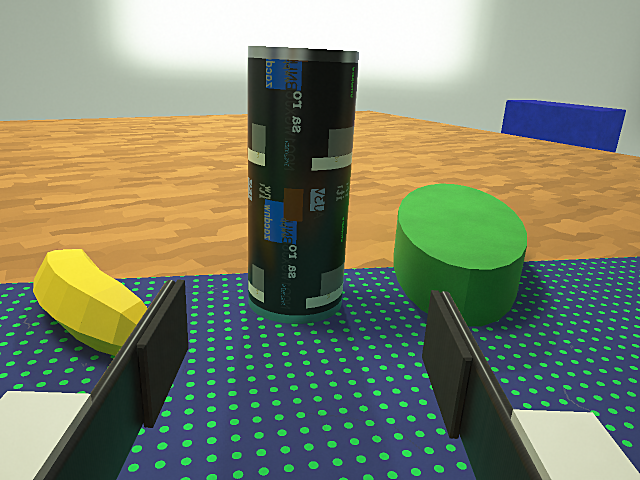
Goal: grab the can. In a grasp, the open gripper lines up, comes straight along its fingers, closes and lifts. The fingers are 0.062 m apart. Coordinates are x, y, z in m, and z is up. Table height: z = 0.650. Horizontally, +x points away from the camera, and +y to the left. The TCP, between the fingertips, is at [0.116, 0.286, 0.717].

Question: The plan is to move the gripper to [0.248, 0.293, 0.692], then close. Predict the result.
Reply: It's held firmly, and lifts cleanly.

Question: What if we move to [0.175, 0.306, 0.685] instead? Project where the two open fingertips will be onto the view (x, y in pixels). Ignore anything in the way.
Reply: [177, 309] and [335, 316]

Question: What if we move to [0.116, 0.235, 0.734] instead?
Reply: [388, 261] and [635, 272]

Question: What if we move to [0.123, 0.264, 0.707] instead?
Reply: [272, 337] and [491, 346]

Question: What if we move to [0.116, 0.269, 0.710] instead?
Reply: [251, 341] and [484, 350]
